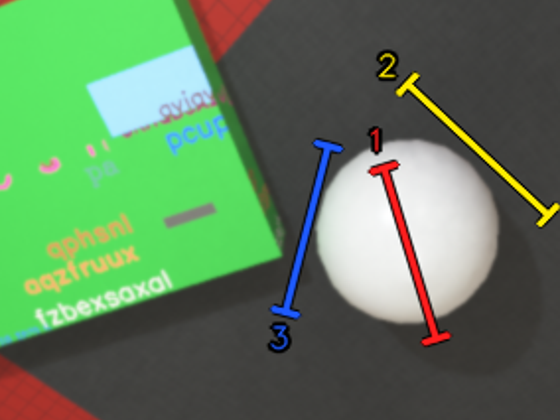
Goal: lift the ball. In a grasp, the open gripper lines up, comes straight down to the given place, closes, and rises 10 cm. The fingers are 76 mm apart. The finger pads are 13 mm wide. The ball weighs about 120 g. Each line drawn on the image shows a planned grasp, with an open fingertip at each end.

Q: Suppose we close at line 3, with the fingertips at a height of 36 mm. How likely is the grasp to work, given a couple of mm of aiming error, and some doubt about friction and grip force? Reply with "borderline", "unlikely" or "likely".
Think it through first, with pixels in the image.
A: Open fingertips: [285, 312] and [328, 146]
Way in: clear.
The fingers overlap it by 14 mm from their tips.
They meet a corner or a slope.
That's too steep for friction to hold.
Answer: unlikely
